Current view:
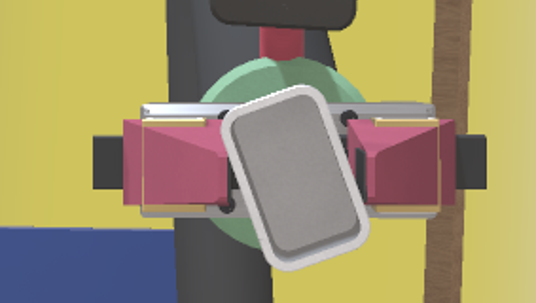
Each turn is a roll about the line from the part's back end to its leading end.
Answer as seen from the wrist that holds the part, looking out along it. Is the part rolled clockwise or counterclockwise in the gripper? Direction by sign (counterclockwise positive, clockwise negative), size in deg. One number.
-20
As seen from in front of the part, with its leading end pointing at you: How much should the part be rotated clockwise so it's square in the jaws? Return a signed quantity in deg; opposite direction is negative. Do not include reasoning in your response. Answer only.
+20
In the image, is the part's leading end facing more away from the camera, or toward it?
toward
